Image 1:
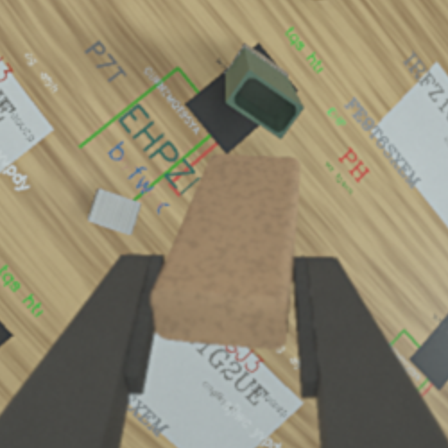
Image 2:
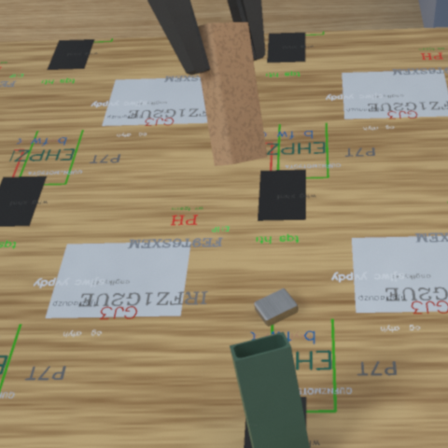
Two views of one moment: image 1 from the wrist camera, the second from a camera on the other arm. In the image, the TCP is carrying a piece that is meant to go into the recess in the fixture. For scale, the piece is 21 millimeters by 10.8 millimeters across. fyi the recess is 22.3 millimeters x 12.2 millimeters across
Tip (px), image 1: (254, 177)
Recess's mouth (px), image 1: (265, 105)
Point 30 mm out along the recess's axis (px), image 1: (271, 127)
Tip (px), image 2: (241, 161)
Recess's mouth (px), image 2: (259, 346)
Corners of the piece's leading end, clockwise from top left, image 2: (212, 166), (250, 158), (269, 156), (231, 164)
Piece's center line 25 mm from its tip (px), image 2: (231, 96)
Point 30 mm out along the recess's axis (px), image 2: (247, 283)
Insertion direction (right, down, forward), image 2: [0.16, 0.90, 0.41]
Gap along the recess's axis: 80.3 mm
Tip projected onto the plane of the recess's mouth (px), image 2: (275, 338)
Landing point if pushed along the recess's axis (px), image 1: (243, 99)
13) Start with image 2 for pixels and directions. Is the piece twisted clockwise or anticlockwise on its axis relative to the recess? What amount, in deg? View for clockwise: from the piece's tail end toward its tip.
35 degrees anticlockwise
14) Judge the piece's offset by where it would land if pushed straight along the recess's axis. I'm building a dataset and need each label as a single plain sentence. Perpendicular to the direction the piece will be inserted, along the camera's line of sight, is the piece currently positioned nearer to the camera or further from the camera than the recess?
It is positioned further from the camera.
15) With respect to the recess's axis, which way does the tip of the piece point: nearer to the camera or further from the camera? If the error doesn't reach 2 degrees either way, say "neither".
Nearer
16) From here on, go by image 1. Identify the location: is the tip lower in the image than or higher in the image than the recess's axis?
Higher
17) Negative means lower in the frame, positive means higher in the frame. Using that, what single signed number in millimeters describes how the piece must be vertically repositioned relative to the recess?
-2.3 mm
